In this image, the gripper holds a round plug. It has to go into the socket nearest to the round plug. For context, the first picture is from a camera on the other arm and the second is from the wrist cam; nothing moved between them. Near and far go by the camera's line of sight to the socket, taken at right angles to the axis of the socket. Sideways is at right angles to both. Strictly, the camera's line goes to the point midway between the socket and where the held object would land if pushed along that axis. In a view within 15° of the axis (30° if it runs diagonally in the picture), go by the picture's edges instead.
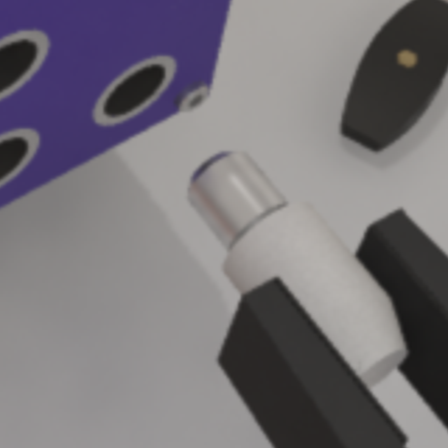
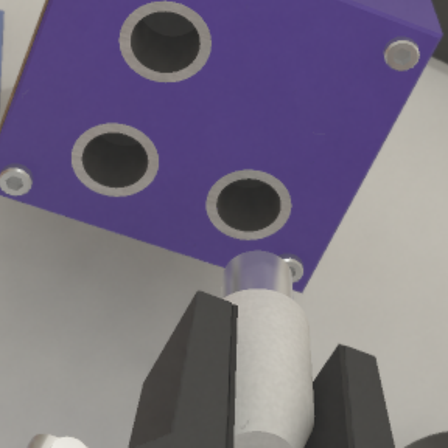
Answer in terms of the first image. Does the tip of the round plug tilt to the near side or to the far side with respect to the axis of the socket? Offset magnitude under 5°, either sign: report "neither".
neither

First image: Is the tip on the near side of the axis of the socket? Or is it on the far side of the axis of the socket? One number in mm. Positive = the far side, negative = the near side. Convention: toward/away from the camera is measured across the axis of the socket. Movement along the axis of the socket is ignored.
+0.9

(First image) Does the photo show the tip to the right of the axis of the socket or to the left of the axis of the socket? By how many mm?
right, 1.6 mm
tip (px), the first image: (211, 169)
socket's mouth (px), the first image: (134, 90)
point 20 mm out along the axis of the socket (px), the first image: (210, 185)
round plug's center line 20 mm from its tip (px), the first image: (292, 269)
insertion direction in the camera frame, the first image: [-0.51, -0.67, 0.54]
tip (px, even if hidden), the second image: (257, 271)
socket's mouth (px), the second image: (248, 205)
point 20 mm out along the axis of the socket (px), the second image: (247, 276)
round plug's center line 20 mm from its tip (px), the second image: (256, 357)
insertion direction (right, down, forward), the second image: [-0.01, -0.41, 0.91]
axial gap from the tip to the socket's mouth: 17.7 mm
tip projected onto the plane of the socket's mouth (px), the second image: (257, 208)
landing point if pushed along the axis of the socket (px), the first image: (144, 86)

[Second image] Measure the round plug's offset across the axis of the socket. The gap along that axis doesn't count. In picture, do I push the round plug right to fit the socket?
No

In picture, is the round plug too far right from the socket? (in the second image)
Yes
